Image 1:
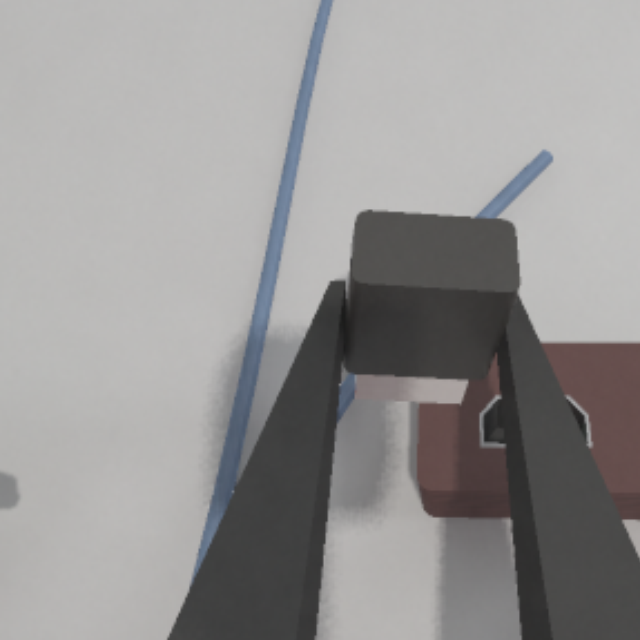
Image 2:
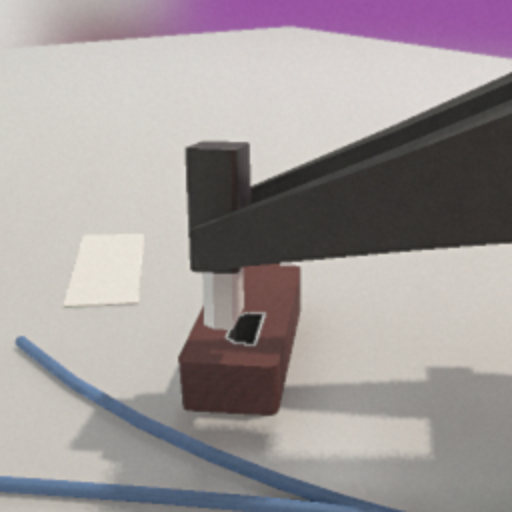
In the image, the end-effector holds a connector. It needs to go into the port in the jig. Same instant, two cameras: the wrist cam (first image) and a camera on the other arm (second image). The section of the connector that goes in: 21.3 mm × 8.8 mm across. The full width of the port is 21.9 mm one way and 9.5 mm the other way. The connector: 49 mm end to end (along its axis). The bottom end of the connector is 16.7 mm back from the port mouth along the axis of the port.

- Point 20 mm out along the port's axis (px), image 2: (243, 273)
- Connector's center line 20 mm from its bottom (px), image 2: (222, 252)
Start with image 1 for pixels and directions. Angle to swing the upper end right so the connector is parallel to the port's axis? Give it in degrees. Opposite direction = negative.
-9
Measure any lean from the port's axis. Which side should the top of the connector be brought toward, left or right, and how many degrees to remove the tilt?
Left, 9°
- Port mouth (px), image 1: (534, 420)
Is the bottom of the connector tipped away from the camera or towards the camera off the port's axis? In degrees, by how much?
0 deg
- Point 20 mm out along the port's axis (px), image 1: (538, 381)
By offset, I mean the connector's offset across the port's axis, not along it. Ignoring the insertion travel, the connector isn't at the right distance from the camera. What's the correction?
Bring it closer to the camera.
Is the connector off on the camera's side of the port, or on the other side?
the other side
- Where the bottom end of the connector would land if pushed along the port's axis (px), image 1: (413, 412)
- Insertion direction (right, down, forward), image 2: [-0.04, 0.85, 0.53]
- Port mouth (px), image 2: (245, 327)
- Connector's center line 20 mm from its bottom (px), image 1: (418, 335)
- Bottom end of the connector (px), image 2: (223, 318)
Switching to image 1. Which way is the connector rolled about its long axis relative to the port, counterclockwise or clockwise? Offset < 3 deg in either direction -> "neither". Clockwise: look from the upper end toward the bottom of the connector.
neither
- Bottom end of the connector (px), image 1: (408, 380)
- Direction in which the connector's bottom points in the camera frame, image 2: [-0.04, 0.92, 0.39]
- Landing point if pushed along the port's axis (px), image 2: (226, 366)
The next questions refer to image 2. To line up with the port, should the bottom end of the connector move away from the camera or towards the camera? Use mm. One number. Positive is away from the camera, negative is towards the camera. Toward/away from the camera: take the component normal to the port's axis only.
25.3
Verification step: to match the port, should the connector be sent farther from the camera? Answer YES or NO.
YES
